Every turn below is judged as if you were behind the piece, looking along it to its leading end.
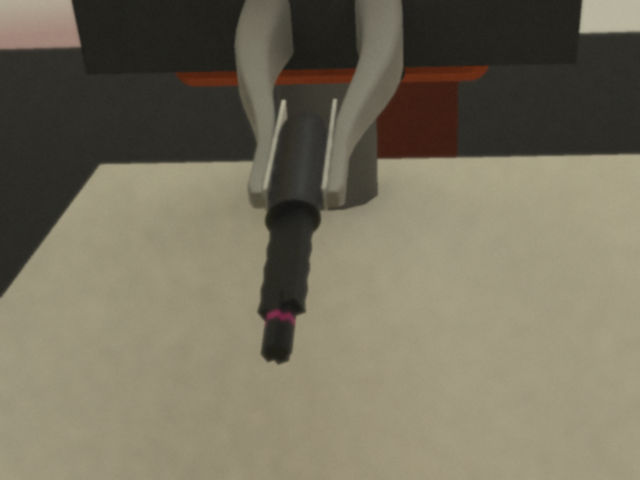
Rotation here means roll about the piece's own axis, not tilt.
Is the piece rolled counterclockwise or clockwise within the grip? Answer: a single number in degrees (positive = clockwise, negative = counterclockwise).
+26
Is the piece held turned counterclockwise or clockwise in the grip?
clockwise
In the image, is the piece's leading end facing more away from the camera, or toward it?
toward
